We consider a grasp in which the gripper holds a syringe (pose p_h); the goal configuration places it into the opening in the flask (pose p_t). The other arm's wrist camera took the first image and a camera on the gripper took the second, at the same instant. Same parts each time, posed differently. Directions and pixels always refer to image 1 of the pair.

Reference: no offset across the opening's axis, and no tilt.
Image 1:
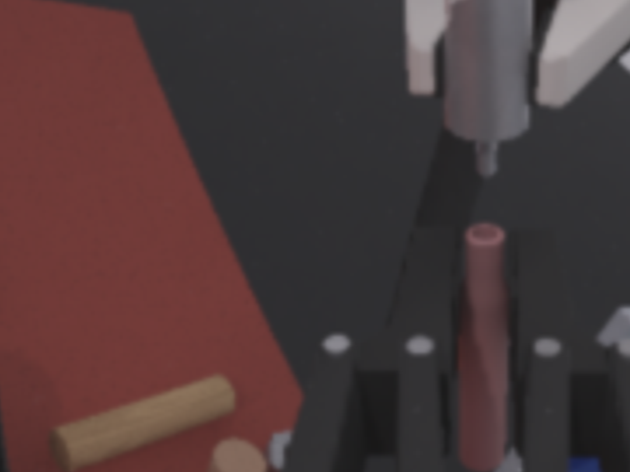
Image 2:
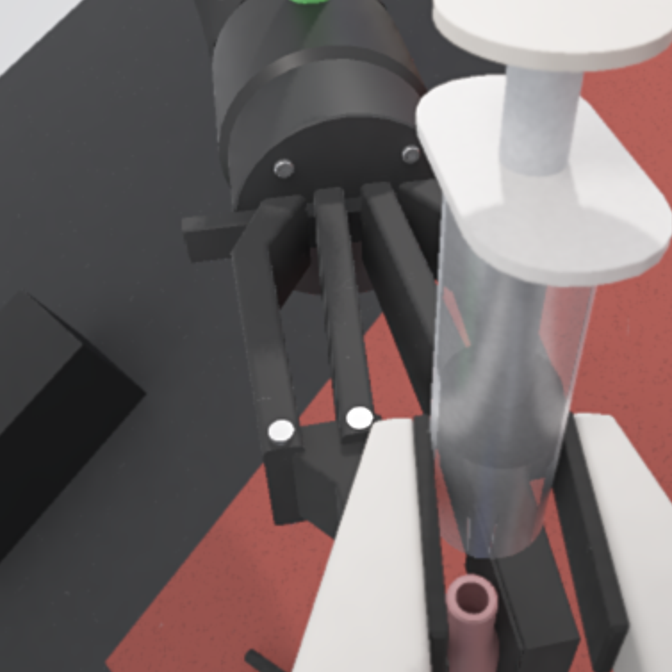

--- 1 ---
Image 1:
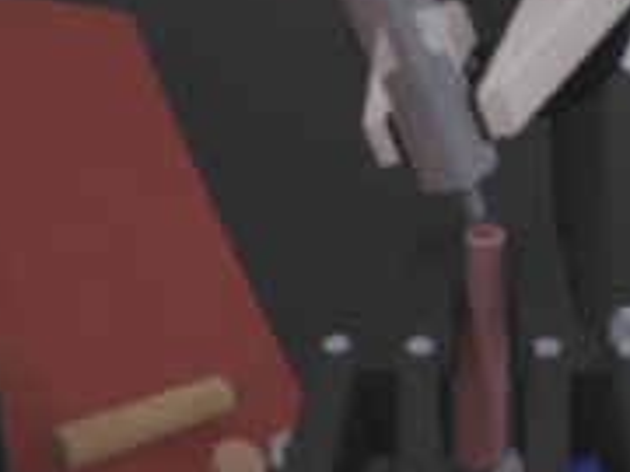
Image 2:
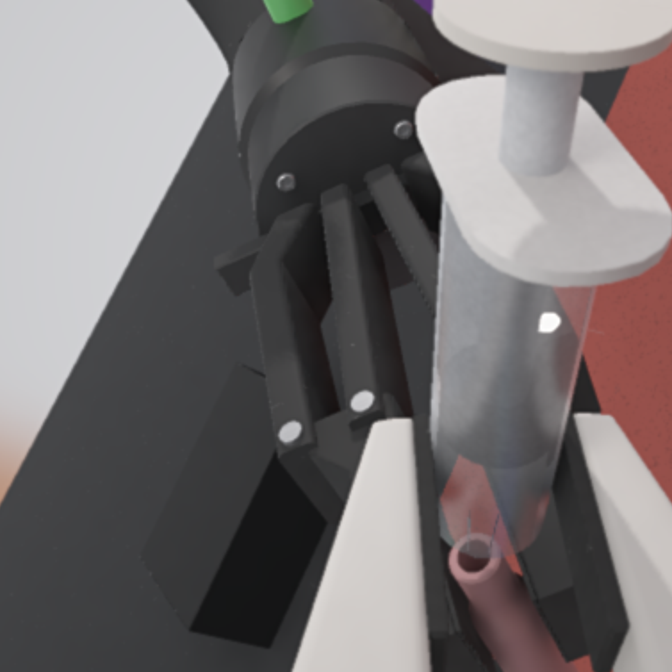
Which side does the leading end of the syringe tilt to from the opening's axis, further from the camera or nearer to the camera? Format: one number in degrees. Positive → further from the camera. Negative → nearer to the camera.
-5.1

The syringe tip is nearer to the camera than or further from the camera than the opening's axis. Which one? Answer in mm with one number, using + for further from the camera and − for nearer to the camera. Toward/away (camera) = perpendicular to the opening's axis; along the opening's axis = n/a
1.1
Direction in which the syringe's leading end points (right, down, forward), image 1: [0.33, 0.84, 0.44]

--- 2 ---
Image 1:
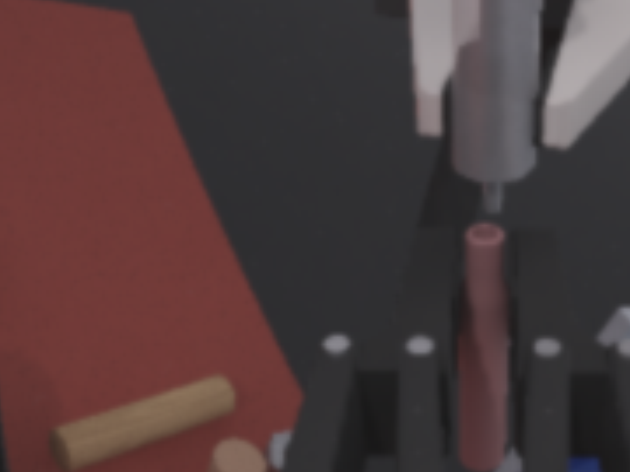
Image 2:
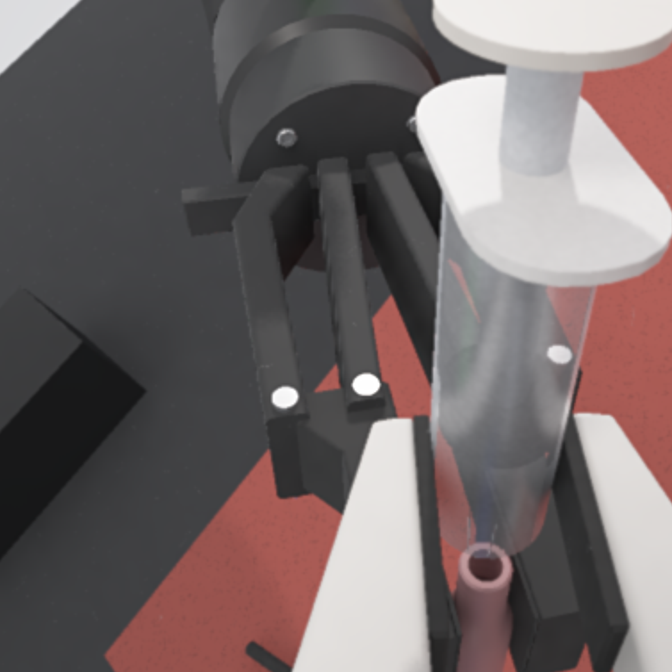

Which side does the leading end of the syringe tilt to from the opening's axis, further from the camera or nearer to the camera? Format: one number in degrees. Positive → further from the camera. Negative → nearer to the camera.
0.0

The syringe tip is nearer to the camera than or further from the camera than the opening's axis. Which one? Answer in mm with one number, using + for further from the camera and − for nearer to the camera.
0.1
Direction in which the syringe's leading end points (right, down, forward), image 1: [-0.02, 0.84, 0.54]
